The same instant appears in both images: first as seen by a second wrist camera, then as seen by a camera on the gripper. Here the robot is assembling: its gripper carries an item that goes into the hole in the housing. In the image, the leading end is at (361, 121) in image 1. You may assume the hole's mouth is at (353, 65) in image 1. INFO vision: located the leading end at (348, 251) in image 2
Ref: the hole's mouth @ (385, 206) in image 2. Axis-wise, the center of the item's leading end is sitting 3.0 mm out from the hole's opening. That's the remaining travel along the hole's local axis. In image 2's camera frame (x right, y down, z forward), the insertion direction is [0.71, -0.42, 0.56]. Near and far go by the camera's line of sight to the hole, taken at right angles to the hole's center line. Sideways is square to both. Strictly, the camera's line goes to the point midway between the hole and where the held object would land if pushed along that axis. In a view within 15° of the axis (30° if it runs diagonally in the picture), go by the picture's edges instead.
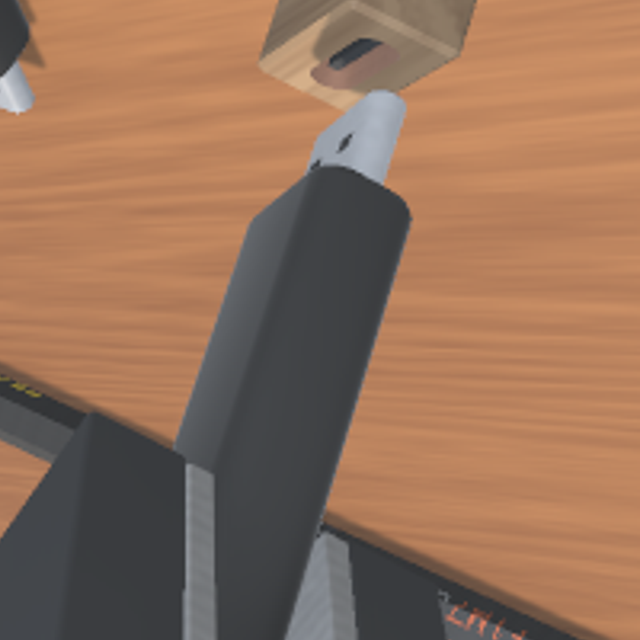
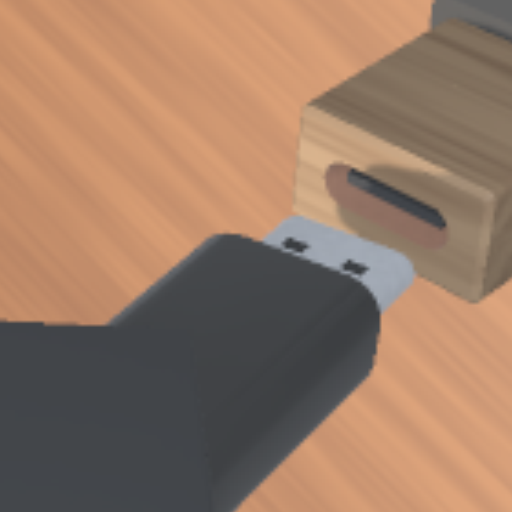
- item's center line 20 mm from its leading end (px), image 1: (270, 404)
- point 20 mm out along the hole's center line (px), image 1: (255, 370)
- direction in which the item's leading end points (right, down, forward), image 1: [0.30, -0.85, 0.43]
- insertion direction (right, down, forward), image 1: [0.30, -0.92, 0.24]
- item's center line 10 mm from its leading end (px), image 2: (264, 328)
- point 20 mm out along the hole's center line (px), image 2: (150, 359)
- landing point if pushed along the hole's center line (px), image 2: (381, 229)
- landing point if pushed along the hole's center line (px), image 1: (375, 76)
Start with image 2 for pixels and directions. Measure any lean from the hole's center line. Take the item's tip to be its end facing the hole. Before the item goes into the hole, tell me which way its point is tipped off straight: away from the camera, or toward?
Away
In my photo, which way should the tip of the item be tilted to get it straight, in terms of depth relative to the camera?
Toward the camera
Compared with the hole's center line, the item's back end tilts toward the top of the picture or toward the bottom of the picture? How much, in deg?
5° down
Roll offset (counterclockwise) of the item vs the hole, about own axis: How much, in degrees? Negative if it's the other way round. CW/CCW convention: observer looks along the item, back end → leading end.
0
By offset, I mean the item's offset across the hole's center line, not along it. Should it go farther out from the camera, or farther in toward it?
Farther in toward the camera, 1.3 mm.
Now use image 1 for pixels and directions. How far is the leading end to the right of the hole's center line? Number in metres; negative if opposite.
+0.0015
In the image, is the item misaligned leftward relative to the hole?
No
